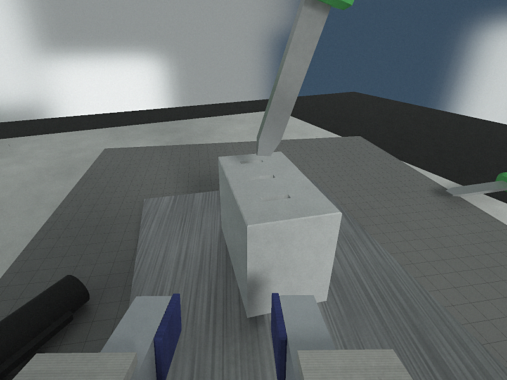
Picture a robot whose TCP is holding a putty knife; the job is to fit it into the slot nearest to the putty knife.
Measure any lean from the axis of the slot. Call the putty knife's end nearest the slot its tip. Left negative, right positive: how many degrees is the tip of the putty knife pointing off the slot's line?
-16.1°
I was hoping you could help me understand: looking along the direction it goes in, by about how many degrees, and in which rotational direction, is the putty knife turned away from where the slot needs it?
11.7° counterclockwise
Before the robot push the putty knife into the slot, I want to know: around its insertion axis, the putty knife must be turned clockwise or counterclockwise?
Clockwise
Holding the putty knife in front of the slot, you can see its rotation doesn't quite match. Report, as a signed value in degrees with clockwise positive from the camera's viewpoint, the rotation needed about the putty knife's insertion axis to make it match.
+11.7 degrees
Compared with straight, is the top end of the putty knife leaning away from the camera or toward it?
Toward
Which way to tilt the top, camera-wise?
Away from the camera.
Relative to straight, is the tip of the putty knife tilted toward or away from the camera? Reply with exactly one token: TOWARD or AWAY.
AWAY
